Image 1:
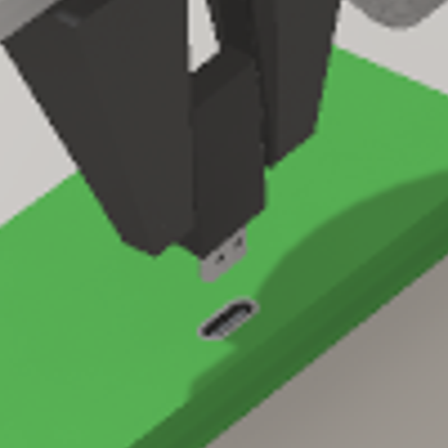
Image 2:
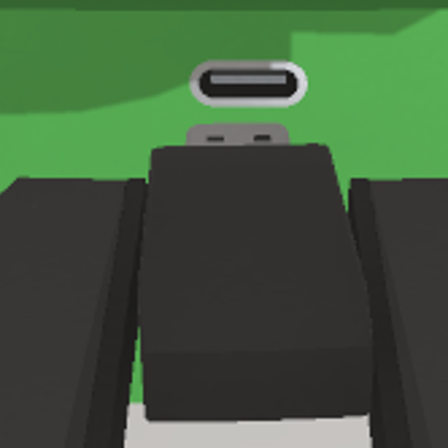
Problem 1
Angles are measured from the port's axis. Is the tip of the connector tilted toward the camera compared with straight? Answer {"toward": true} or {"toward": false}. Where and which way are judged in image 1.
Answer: {"toward": false}
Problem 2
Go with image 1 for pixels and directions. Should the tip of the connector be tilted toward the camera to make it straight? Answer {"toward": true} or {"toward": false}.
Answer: {"toward": true}
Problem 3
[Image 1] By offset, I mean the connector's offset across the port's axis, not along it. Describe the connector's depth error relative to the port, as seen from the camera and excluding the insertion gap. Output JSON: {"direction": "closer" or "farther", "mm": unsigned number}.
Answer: {"direction": "farther", "mm": 0.6}
